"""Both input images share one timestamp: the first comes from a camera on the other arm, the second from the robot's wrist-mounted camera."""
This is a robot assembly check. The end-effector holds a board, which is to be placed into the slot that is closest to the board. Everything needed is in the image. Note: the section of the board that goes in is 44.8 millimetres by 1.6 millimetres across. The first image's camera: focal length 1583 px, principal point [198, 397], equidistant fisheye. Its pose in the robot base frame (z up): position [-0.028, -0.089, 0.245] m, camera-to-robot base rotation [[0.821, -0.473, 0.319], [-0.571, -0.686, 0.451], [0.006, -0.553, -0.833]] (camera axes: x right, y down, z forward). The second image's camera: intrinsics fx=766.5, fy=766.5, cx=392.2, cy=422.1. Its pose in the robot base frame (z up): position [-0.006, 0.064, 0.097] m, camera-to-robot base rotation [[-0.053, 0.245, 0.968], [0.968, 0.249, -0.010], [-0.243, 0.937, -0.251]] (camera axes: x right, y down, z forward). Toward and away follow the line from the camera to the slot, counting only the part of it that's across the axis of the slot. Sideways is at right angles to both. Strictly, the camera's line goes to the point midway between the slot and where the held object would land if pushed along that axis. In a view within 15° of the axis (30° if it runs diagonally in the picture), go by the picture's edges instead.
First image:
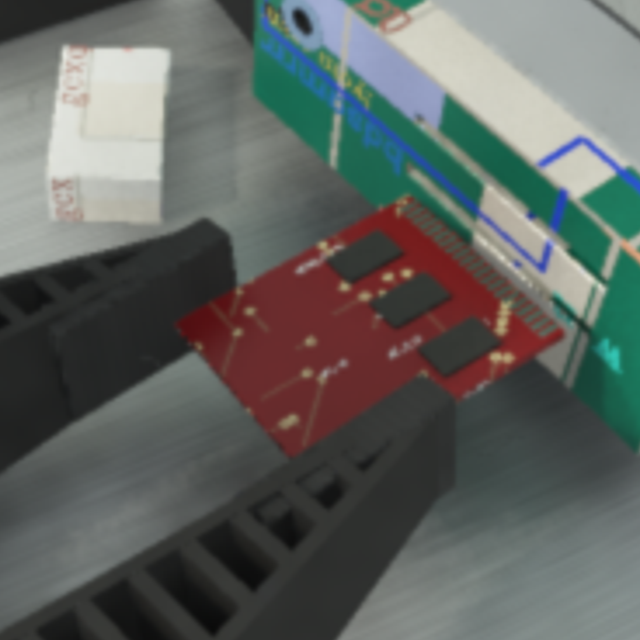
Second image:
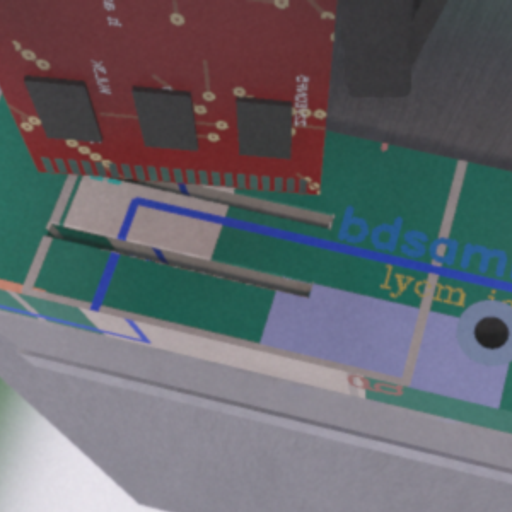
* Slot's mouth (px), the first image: [496, 247]
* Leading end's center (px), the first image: [484, 261]
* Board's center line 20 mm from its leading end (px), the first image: [388, 316]
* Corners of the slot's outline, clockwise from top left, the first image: [409, 164], [590, 328], [587, 336], [407, 173]
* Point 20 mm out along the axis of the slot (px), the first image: [411, 302]
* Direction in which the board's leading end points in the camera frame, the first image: [0.85, -0.48, 0.20]
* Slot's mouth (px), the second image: [201, 191]
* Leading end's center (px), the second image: [182, 180]
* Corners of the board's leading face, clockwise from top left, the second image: [42, 164], [317, 187], [317, 195], [40, 172]
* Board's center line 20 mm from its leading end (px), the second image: [166, 91]
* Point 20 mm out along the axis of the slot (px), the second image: [169, 116]
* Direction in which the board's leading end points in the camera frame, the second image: [-0.14, 0.33, 0.93]
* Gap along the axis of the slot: 5 mm
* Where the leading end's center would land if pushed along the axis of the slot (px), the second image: [189, 195]
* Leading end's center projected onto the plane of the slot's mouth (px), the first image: [504, 249]
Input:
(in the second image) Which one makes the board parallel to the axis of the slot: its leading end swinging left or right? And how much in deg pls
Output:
9° right
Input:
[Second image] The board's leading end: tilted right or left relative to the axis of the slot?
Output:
Left
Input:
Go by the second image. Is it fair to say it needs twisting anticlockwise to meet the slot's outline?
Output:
No
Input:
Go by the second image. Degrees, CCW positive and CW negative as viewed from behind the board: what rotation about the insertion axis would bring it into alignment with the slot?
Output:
-14°
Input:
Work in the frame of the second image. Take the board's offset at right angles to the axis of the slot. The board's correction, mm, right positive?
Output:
2 mm
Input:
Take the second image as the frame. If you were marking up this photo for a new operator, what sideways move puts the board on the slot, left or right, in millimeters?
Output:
Right, 2 mm
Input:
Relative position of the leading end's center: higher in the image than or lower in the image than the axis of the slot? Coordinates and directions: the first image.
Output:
Lower
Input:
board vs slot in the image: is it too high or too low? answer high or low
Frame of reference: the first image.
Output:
low
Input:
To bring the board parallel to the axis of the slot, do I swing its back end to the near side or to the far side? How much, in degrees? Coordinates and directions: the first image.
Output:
8° to the near side
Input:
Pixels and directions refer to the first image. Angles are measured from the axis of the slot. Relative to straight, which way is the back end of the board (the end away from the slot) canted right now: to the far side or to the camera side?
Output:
Far side
